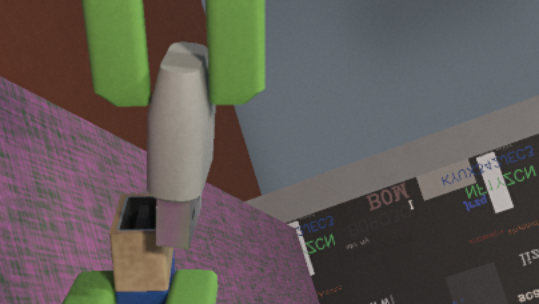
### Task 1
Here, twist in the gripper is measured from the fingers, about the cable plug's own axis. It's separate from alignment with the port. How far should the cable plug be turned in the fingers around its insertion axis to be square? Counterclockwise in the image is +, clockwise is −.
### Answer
7°
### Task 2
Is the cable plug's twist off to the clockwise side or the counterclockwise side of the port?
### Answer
clockwise
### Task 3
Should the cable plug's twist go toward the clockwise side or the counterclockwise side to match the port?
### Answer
counterclockwise
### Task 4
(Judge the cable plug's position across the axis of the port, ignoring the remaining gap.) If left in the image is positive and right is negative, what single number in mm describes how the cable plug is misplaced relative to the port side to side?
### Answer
-5 mm
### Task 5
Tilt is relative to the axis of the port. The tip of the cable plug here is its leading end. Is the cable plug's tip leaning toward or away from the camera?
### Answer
It's leaning away from the camera.
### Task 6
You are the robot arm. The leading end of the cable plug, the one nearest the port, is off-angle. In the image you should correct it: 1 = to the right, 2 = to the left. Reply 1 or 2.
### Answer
1
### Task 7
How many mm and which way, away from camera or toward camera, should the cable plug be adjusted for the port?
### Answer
8 mm away from the camera.
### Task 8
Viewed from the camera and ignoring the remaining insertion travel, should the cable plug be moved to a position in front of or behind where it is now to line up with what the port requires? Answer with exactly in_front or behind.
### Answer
behind
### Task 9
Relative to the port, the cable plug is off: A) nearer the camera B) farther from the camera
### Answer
A
